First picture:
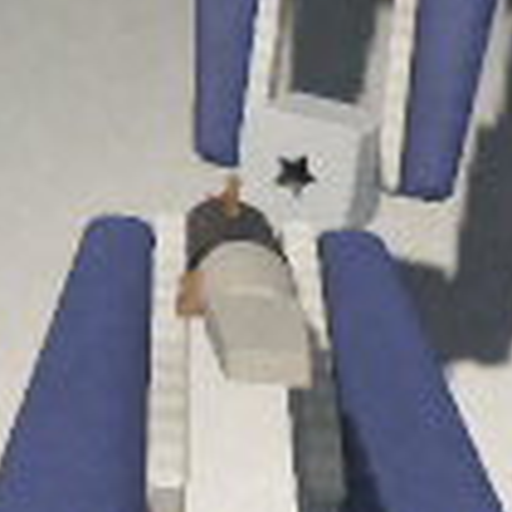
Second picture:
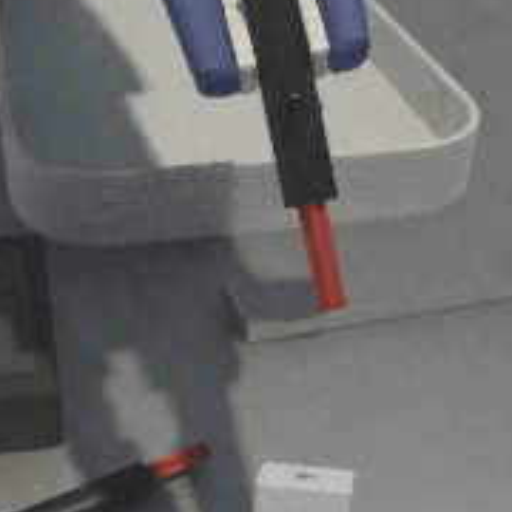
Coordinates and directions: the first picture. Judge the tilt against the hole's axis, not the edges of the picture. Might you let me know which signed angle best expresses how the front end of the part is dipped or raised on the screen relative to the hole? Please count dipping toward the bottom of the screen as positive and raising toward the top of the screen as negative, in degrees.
+2°

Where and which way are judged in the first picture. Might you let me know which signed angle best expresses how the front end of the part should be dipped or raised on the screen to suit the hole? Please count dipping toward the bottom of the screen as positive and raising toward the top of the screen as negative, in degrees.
-2°

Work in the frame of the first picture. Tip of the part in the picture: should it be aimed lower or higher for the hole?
higher

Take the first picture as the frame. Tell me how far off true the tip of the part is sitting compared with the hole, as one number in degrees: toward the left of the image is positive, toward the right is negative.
15°

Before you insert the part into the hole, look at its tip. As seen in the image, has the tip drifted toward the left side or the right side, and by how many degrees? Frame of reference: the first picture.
The left side, 15 degrees

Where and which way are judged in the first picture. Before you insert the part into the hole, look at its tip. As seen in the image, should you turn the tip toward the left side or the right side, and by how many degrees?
The right side, 15 degrees

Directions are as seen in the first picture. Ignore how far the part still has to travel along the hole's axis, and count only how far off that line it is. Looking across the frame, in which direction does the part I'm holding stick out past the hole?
To the left.

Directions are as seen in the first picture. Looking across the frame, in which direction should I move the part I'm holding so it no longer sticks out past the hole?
To the right.

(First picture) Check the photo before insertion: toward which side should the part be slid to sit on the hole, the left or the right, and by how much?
The right, 2.7 mm
